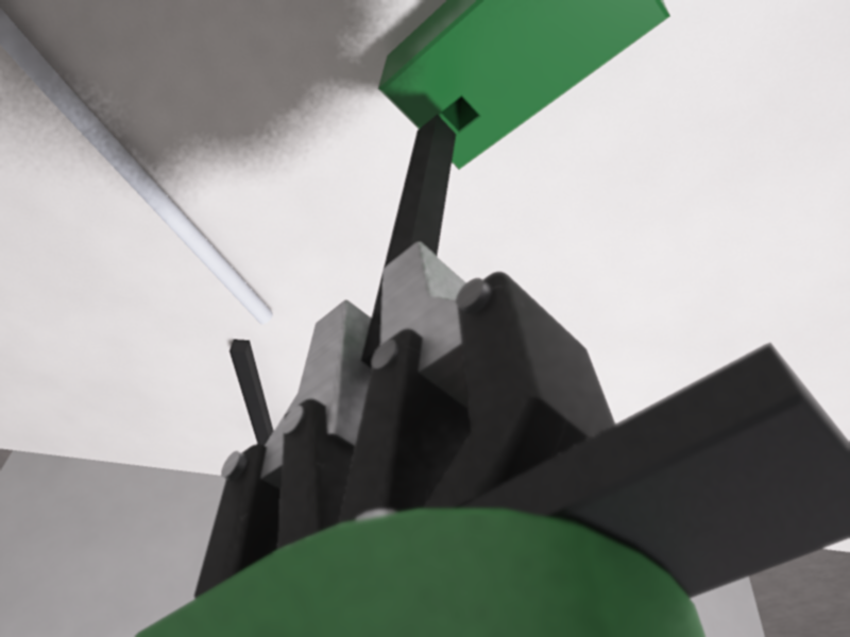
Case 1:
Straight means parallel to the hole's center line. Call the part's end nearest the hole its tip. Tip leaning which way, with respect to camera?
Away from the camera.
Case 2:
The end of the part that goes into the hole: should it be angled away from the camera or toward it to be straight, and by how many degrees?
Toward the camera, 2°
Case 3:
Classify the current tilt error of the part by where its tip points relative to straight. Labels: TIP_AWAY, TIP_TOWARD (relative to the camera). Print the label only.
TIP_AWAY
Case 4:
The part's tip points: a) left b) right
b
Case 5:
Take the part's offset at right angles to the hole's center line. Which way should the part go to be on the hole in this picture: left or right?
right
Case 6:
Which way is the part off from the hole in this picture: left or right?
left
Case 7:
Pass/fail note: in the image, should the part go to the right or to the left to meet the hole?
To the right
